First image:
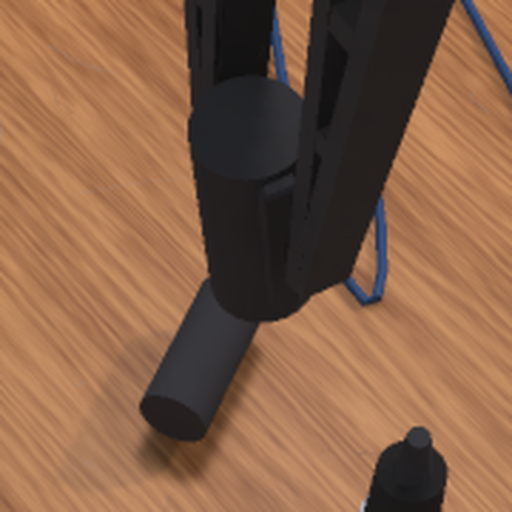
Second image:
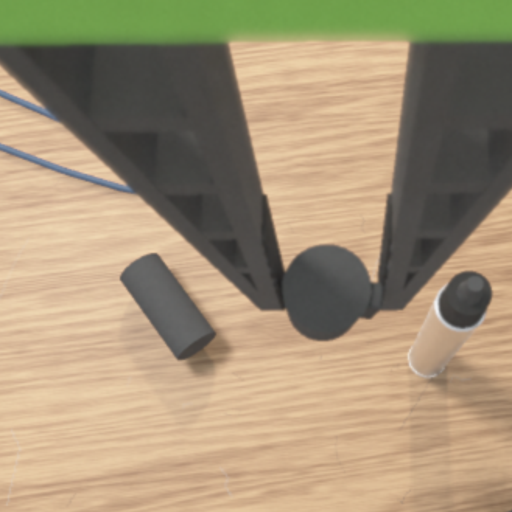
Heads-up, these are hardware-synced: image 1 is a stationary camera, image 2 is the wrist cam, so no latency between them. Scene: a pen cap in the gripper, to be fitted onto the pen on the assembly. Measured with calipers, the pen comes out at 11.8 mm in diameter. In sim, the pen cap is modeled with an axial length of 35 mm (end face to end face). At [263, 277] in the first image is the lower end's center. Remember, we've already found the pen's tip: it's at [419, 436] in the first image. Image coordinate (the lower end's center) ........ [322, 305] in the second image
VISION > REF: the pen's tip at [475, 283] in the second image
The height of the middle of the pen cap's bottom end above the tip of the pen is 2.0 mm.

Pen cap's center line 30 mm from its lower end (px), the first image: [251, 151]
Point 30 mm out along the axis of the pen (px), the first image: [447, 306]
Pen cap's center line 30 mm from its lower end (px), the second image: [326, 290]
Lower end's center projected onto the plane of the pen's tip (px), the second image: [322, 307]
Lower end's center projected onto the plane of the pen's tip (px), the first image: [263, 285]
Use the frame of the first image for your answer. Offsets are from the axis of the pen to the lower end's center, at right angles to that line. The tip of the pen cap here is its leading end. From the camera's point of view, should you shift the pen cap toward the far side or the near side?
The near side
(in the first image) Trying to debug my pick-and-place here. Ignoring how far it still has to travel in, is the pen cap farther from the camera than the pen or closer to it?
Farther
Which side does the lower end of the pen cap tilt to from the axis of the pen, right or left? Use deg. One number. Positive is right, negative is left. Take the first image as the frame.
4
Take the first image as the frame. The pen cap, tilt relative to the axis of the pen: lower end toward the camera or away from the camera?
Away
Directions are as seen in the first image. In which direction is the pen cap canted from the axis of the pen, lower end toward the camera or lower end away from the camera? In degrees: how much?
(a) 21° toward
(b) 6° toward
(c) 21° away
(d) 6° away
d
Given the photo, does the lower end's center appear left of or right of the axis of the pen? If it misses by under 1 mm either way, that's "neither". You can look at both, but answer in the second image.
Left
